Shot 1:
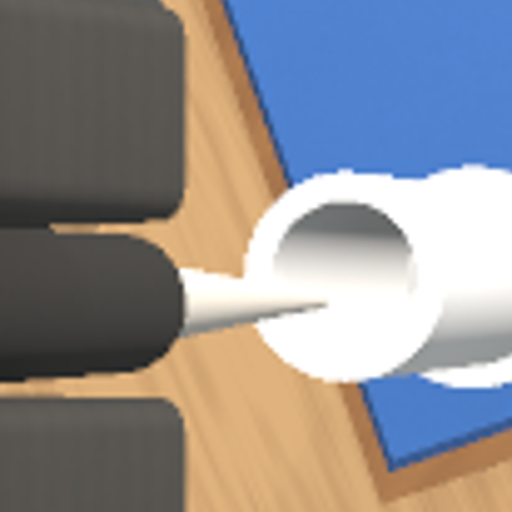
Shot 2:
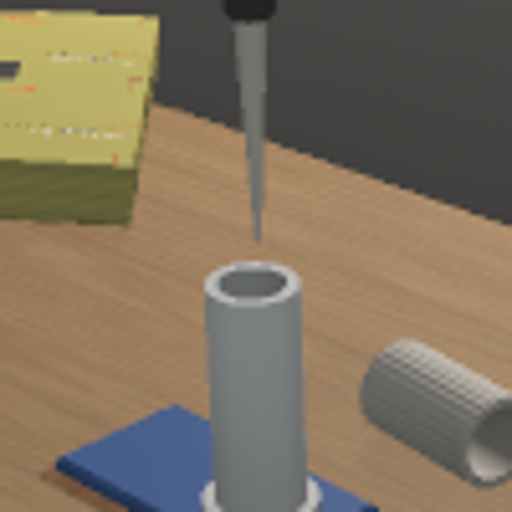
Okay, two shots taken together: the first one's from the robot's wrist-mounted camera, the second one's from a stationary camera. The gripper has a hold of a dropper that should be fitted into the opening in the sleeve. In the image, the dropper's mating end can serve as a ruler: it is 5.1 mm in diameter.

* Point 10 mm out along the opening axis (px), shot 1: (302, 276)
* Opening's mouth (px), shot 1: (343, 277)
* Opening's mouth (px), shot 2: (252, 283)
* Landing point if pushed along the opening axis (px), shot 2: (260, 286)
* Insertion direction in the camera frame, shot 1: [0.37, -0.03, 0.93]
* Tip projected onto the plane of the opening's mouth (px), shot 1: (353, 300)
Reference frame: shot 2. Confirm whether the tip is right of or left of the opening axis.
Right
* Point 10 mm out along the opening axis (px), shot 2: (249, 226)
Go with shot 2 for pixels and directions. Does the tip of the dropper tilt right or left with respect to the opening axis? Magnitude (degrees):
0°
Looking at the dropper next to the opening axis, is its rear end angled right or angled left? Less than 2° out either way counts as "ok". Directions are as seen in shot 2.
ok
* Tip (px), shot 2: (258, 242)
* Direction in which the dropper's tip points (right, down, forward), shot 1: [0.37, -0.02, 0.93]
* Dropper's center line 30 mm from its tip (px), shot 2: (251, 66)
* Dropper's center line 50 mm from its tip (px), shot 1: (45, 304)
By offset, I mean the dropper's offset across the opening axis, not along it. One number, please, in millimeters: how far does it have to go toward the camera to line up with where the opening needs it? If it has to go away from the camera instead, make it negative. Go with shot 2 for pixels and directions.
-1 mm
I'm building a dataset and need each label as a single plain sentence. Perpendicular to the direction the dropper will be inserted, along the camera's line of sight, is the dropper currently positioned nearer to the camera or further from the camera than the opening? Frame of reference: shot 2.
It is positioned nearer to the camera.
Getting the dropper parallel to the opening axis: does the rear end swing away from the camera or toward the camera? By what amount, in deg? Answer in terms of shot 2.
0°
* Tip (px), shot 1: (321, 301)
